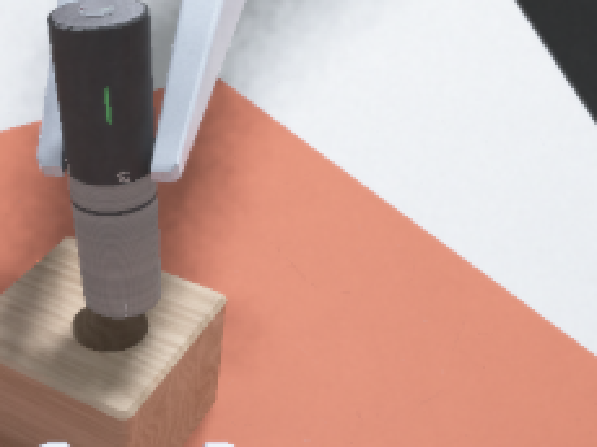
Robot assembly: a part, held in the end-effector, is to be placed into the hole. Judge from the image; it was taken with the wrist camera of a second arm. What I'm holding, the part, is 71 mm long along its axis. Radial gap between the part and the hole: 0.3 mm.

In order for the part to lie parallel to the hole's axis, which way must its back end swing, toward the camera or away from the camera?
Toward

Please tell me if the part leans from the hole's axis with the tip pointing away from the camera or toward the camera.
Toward

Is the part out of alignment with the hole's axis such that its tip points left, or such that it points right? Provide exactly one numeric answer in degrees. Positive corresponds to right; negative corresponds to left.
2

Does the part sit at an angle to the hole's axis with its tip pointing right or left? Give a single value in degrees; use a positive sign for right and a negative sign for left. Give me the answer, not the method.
2
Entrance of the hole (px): x=109, y=325
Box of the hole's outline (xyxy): [71, 299, 148, 352]
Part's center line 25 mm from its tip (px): x=115, y=211
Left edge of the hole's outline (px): x=71, y=326
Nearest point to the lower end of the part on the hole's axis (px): x=108, y=299
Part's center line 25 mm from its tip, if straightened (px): x=120, y=215
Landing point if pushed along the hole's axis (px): x=123, y=321
